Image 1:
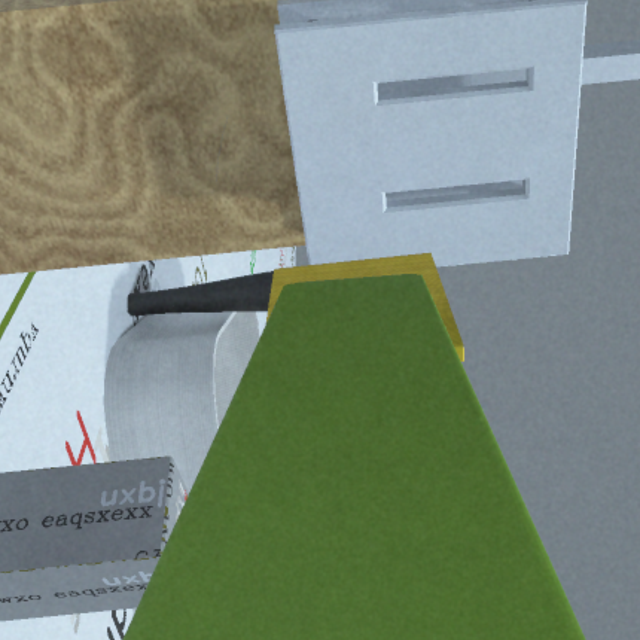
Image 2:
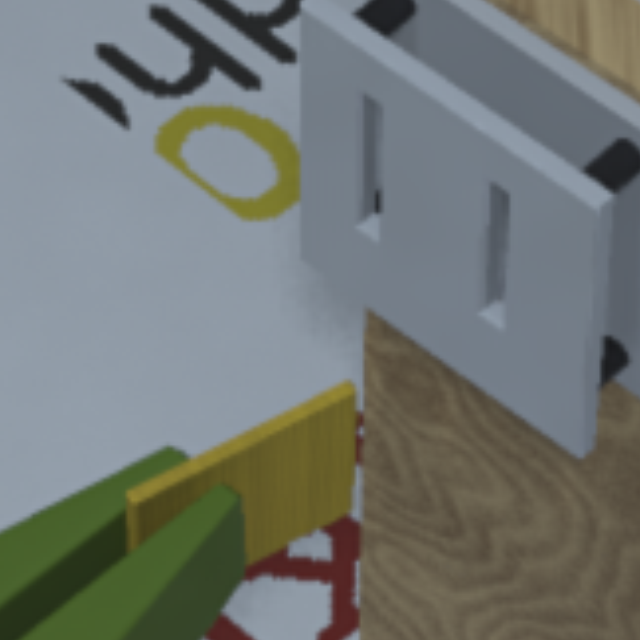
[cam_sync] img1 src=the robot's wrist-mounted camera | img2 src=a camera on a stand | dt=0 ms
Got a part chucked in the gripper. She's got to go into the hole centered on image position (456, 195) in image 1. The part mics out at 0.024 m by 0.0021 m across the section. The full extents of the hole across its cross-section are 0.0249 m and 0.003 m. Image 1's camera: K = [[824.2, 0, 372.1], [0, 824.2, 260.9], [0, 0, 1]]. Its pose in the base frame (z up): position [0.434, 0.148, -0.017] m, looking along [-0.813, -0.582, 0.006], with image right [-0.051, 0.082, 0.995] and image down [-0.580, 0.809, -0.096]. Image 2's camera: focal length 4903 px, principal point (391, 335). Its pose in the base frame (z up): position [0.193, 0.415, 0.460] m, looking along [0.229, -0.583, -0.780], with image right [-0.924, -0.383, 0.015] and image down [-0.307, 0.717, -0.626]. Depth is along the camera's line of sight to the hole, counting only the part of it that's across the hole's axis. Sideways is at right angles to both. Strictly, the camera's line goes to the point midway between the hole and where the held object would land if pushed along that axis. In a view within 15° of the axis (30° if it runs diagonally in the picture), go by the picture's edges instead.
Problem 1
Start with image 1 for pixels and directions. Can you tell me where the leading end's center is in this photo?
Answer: (353, 266)

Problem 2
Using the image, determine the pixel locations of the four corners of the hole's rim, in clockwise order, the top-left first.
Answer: (385, 194), (526, 181), (525, 196), (386, 209)

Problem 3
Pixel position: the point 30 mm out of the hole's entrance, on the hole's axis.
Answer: (485, 297)

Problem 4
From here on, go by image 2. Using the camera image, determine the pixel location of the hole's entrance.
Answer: (493, 254)

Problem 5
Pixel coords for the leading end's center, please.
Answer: (351, 445)

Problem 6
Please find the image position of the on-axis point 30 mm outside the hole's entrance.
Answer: (327, 396)

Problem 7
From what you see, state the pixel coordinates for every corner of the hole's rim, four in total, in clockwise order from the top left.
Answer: (487, 181), (506, 194), (499, 325), (481, 312)

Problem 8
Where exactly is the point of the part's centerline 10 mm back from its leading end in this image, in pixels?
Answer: (284, 480)

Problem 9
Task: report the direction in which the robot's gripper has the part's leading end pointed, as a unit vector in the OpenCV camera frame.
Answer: [0.83, -0.42, 0.37]

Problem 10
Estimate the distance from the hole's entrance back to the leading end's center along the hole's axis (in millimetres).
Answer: 22.5

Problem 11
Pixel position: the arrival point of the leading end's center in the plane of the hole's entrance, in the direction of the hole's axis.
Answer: (473, 340)

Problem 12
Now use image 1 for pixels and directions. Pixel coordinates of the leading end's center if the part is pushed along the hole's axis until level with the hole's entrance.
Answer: (348, 193)

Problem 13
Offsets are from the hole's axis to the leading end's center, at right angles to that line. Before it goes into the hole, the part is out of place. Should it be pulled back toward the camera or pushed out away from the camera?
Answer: Pushed out

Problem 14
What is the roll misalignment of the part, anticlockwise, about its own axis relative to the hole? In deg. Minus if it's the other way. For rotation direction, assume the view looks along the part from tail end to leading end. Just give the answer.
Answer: 0

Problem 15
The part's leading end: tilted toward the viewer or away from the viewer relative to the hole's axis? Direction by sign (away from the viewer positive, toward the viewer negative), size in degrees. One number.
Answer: 14

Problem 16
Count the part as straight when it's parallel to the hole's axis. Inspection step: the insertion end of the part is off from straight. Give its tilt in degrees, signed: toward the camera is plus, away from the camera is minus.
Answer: -14°

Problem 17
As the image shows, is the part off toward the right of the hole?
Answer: No

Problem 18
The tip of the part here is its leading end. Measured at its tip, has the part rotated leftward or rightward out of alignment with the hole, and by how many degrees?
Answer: Leftward, 2°

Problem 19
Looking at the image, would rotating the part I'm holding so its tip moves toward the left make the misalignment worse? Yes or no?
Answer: Yes

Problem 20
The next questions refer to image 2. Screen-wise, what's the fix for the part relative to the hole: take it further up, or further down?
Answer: Take it further up on the screen.
